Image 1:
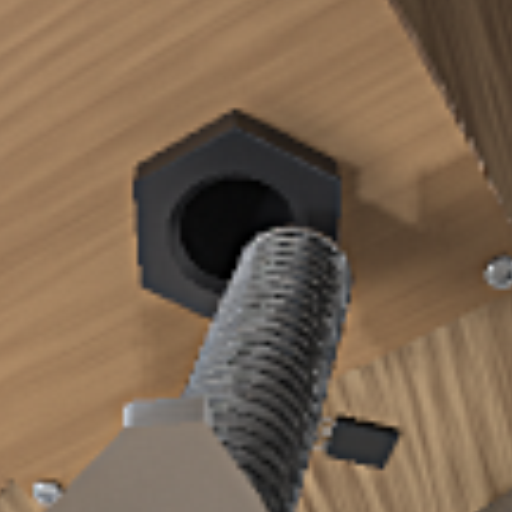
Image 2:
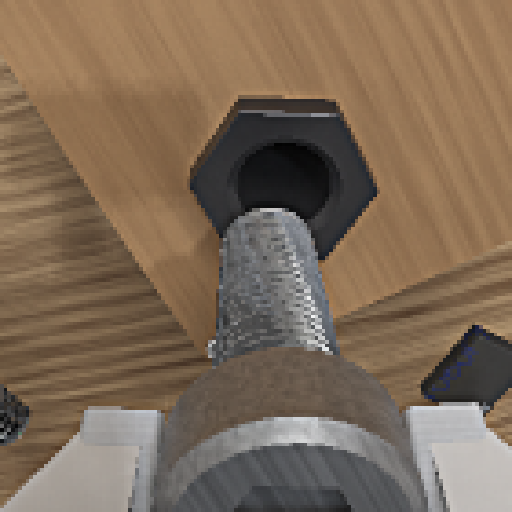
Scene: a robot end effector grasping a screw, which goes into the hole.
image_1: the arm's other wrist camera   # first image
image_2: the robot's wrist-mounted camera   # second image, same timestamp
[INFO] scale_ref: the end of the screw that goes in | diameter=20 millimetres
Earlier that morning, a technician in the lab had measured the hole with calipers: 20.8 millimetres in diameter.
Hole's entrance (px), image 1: x=237, y=236
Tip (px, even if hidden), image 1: x=296, y=275
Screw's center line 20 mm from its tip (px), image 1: x=275, y=339
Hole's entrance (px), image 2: x=284, y=190
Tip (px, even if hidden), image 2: x=267, y=250
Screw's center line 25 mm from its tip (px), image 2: x=271, y=297
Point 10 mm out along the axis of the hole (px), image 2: x=286, y=213
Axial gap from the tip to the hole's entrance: 8.5 mm
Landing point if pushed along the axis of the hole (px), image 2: x=266, y=229
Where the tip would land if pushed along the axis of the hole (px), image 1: x=294, y=251
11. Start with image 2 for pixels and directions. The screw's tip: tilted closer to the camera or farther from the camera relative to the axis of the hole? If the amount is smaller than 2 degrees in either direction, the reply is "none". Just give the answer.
Farther
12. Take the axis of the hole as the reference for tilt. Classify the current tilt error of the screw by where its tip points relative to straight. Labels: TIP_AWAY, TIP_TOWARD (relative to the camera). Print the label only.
TIP_AWAY
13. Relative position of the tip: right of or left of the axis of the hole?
Left
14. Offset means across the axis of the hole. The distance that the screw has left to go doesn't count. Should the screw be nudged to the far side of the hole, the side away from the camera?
No
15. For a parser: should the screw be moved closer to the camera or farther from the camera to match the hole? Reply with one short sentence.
It should be moved closer to the camera.
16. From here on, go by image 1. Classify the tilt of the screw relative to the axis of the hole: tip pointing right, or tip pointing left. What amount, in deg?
12 degrees right
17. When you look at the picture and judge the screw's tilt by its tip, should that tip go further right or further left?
The tip should go further left.
